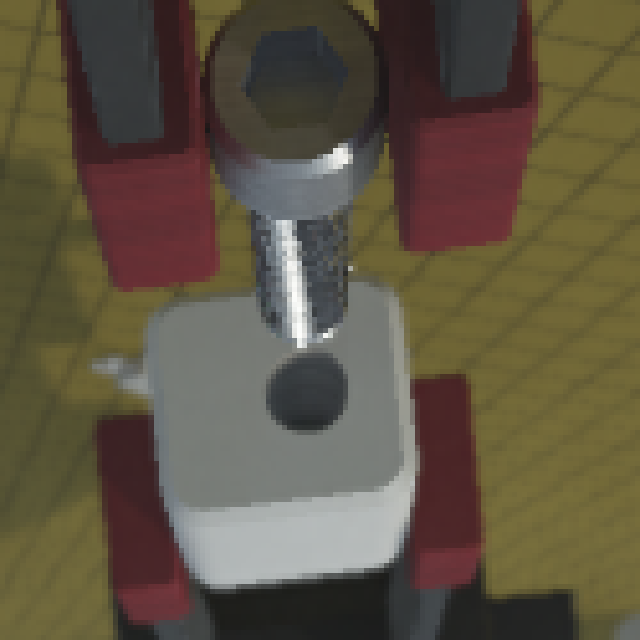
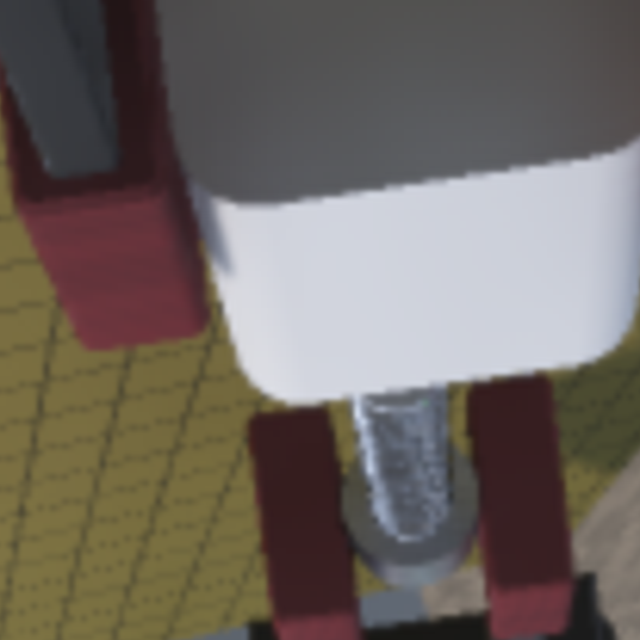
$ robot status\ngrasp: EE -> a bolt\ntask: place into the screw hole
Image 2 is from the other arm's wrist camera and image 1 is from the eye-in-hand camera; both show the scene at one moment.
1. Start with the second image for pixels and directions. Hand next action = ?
It's lined up and straight, so slide it straight in.
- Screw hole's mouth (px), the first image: (306, 390)
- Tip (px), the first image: (303, 300)
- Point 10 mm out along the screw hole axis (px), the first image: (305, 357)
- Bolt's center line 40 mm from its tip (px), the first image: (294, 80)
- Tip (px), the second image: (395, 361)
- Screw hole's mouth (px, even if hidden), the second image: (379, 214)
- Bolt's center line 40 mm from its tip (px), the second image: (413, 522)
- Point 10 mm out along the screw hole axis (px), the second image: (386, 278)
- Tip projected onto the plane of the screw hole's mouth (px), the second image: (378, 215)
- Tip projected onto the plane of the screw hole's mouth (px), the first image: (307, 391)
